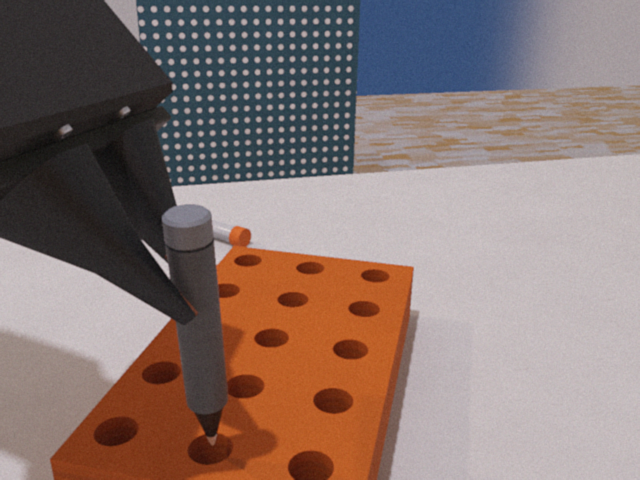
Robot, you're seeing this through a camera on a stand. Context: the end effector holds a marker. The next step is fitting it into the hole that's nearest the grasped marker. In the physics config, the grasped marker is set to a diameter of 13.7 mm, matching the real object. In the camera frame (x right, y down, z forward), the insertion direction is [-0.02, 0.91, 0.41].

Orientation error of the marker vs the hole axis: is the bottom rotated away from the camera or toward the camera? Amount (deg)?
away, 4 deg

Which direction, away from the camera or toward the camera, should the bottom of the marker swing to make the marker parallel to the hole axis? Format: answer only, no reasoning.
toward

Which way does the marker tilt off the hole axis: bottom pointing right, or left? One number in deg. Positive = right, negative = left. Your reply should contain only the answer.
2

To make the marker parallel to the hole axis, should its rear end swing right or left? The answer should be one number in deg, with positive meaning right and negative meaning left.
2

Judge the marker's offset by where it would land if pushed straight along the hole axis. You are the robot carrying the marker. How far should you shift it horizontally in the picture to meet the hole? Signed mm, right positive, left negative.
-0.8 mm

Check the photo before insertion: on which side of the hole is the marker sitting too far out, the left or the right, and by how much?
The right, 0.8 mm

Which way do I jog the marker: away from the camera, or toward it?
away

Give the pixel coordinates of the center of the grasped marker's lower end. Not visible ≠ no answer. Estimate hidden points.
x=212, y=443

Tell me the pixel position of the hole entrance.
x=210, y=448

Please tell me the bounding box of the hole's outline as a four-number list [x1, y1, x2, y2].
[187, 433, 233, 464]

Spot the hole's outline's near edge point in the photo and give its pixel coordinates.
x=211, y=464

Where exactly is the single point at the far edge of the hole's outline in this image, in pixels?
x=209, y=433

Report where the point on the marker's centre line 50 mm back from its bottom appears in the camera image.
x=199, y=326

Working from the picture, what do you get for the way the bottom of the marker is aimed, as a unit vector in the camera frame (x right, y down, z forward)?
[0.00, 0.88, 0.48]

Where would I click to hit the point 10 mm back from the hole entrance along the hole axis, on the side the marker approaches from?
x=208, y=426

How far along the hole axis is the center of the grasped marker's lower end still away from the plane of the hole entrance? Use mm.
5.2 mm

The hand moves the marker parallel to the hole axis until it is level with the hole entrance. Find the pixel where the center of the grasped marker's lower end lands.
x=213, y=455

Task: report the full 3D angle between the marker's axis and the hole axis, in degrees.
5 deg
